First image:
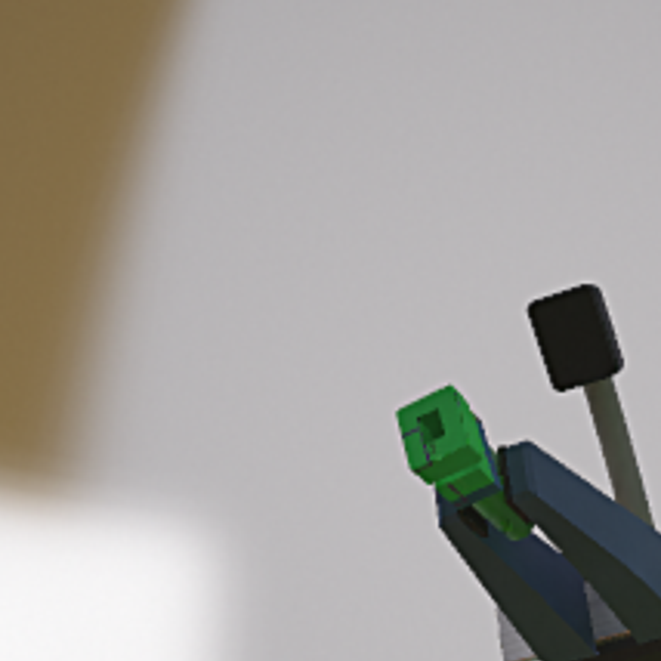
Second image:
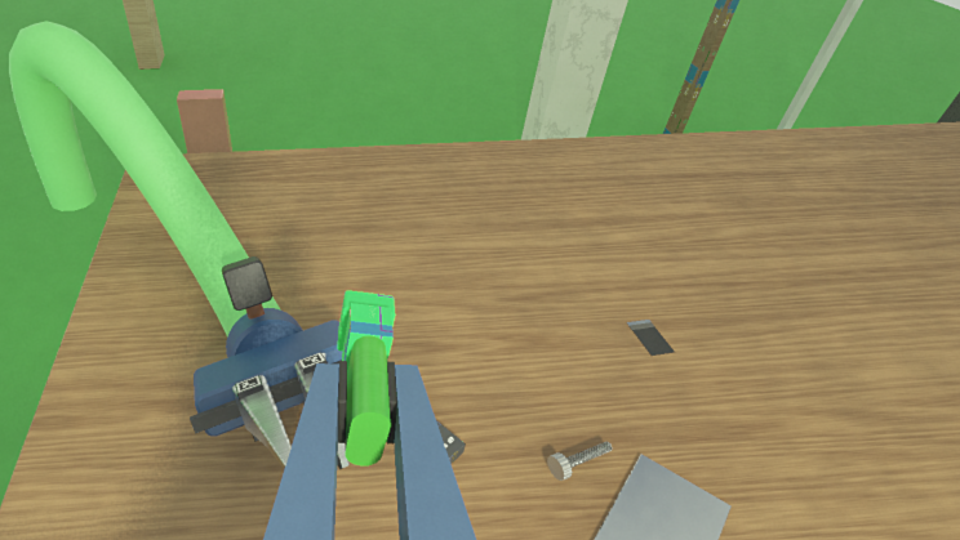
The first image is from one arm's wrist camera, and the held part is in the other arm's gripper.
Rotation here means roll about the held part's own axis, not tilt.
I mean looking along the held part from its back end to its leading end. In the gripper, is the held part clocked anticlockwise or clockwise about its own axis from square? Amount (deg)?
8 deg clockwise

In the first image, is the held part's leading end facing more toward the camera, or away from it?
Toward
